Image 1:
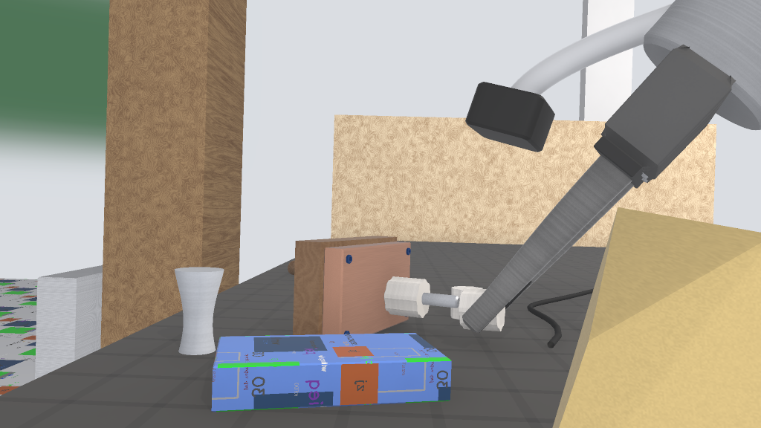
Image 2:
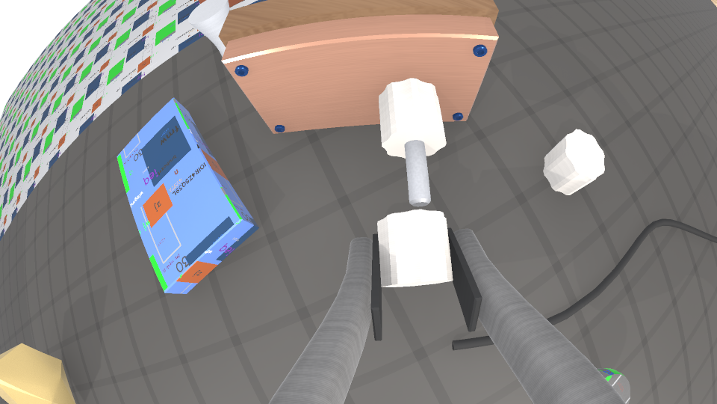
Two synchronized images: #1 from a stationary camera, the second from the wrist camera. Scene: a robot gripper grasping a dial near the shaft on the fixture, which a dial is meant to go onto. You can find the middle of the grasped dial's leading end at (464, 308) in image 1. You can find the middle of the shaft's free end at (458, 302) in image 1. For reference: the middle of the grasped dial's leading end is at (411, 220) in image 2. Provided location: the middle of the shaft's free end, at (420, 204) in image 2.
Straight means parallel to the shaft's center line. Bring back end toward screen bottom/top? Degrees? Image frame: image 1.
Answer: Toward screen bottom, 3°
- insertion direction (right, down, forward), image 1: [-0.90, -0.03, 0.44]
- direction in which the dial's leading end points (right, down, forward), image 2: [-0.04, -0.94, 0.34]
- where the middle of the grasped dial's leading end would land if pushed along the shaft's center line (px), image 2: (411, 207)
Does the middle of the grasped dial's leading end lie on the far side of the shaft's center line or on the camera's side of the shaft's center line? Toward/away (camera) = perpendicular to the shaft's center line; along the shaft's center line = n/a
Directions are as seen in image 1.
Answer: camera's side
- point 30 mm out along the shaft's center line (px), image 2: (426, 300)
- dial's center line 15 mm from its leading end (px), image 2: (416, 266)
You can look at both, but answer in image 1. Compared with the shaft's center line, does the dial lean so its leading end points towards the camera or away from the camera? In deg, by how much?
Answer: 1° towards
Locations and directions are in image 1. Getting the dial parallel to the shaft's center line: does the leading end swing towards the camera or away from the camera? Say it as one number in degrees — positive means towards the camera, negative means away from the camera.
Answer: -1
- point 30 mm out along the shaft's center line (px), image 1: (511, 307)
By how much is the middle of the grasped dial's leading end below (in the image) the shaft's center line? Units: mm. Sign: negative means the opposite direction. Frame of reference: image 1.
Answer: 3.3
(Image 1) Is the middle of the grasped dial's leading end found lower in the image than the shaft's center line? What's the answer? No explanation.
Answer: yes
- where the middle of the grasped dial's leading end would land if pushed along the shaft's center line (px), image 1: (456, 307)
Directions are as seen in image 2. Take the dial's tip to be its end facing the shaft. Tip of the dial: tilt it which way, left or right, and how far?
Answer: 2° to the right
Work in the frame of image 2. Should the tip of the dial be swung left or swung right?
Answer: It should be swung right.
